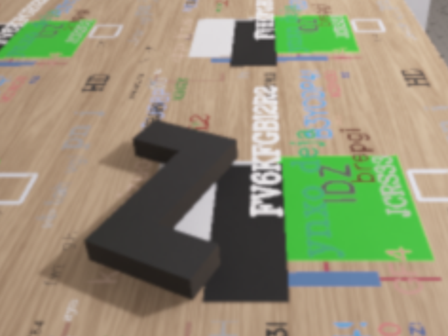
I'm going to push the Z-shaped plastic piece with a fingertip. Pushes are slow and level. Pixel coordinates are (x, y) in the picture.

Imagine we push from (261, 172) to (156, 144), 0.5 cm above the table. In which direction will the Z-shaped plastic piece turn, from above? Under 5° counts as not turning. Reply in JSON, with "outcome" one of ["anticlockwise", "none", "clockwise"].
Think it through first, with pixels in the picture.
In the picture, it goes mostly left.
The center of mass is at (170, 193).
The push's line passes above the center of mass.
Pushing left, above the center of mass, turns it counterclockwise.
Answer: {"outcome": "anticlockwise"}
